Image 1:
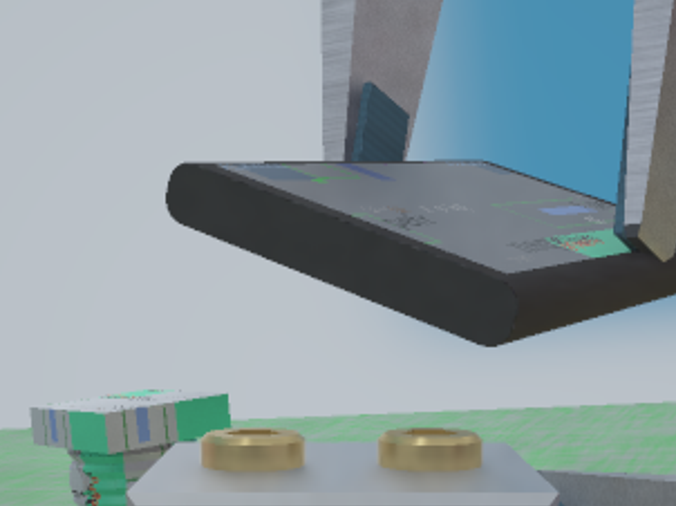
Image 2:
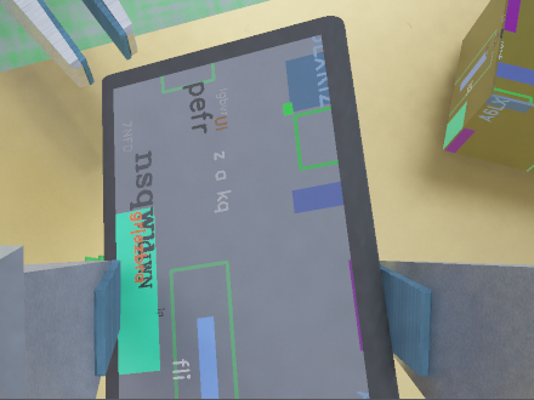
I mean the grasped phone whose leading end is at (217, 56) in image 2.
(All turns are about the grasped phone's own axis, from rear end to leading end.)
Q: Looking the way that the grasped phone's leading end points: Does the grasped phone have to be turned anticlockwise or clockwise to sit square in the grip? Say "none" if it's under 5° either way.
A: clockwise

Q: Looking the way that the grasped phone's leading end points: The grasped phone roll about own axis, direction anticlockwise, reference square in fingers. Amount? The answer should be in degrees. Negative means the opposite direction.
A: 23

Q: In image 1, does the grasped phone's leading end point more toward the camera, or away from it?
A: toward

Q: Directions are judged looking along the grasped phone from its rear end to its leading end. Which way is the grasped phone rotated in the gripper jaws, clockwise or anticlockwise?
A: anticlockwise

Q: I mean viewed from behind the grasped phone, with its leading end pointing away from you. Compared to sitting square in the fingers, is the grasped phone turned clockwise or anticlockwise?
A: anticlockwise
